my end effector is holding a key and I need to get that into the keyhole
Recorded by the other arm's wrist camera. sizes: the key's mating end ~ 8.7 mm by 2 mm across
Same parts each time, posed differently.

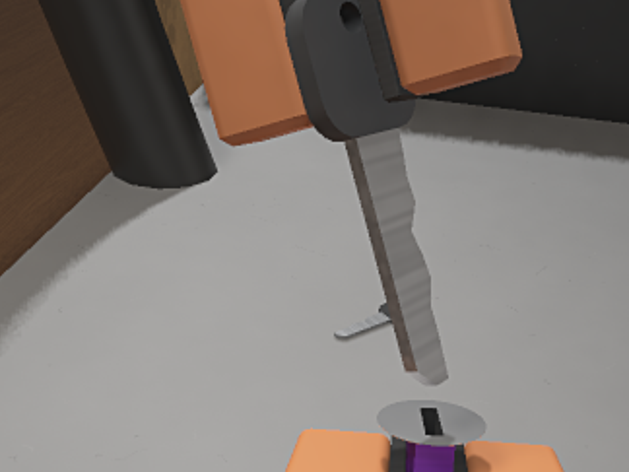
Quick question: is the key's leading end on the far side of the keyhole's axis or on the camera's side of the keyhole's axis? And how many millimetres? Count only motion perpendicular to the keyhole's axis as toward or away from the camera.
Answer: 1.4 mm to the camera's side

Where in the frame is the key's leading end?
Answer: (437, 382)

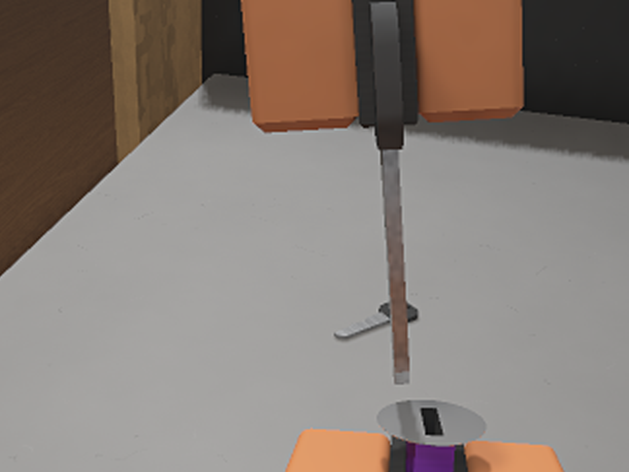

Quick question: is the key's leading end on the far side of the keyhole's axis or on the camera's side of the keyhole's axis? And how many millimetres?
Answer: 6.7 mm to the far side

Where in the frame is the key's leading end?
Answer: (401, 380)

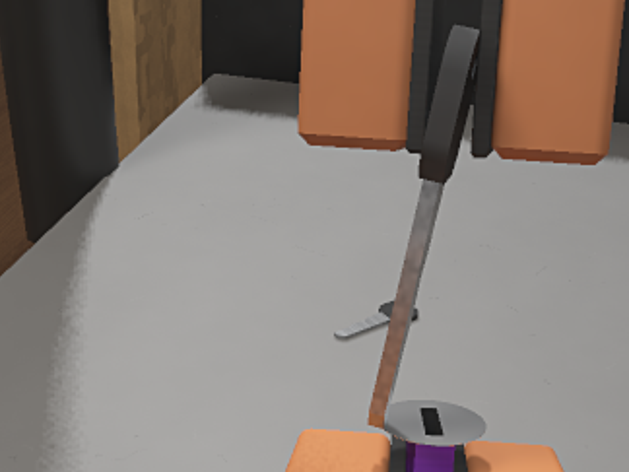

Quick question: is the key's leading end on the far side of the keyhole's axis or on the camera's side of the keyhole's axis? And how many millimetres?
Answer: 2.8 mm to the camera's side

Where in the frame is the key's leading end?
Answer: (377, 423)

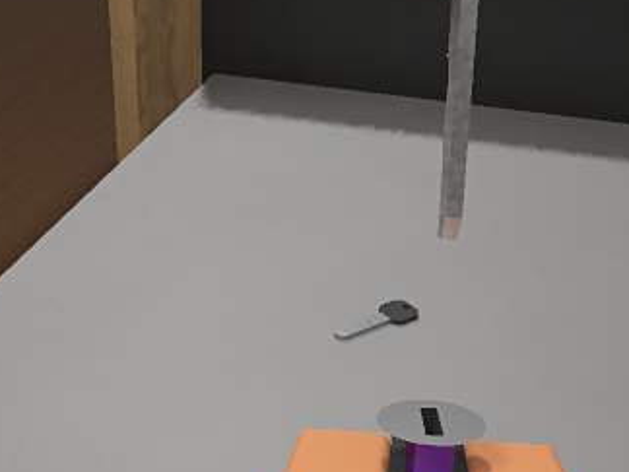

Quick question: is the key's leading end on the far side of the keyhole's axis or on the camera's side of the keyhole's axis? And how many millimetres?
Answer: 0.0 mm

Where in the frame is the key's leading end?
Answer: (447, 238)

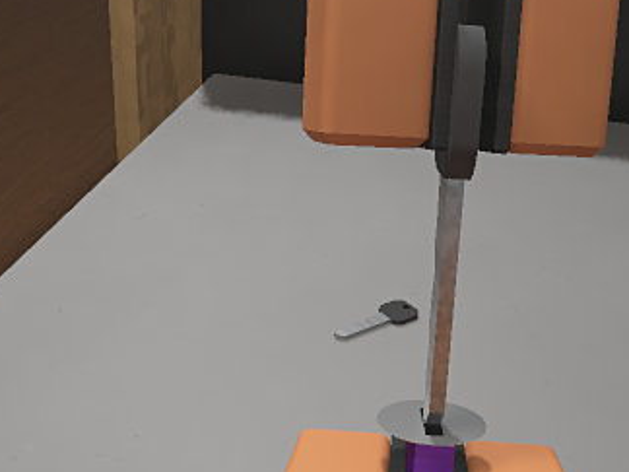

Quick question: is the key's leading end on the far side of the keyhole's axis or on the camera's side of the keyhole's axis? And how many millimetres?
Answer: 0.0 mm

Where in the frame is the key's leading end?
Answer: (431, 420)

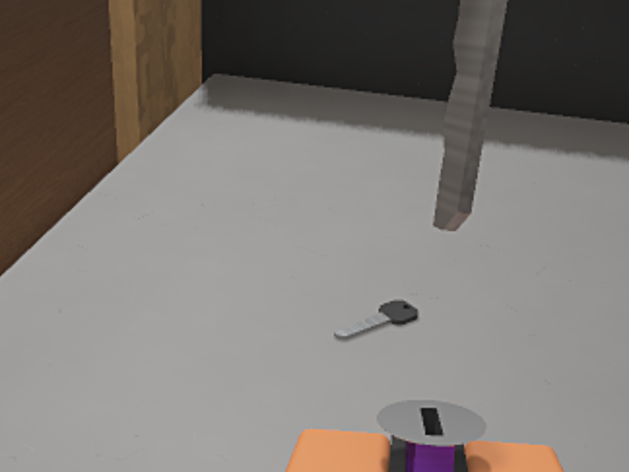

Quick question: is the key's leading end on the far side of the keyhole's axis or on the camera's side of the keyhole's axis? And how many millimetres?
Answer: 2.7 mm to the far side

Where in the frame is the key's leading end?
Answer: (444, 228)

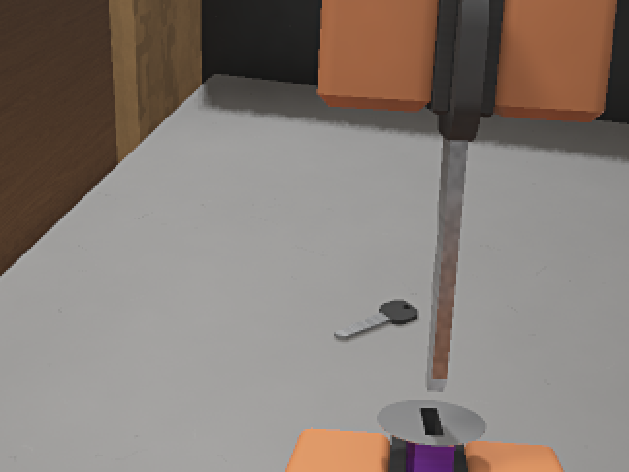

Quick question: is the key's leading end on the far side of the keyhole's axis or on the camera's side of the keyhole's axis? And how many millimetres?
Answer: 0.0 mm

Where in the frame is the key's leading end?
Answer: (434, 387)

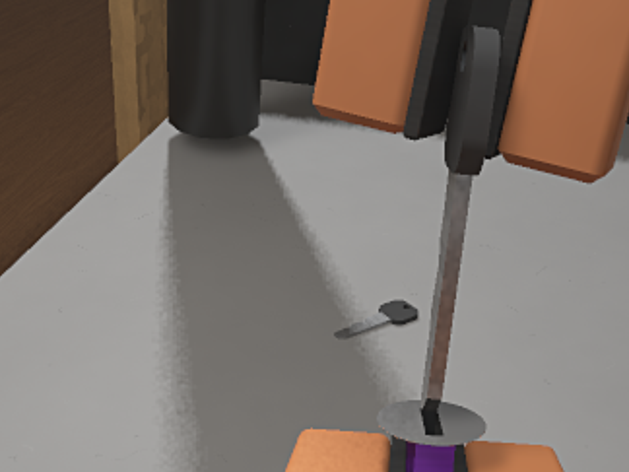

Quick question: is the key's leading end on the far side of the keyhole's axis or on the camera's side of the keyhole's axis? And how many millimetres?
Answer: 4.4 mm to the far side

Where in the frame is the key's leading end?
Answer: (428, 406)
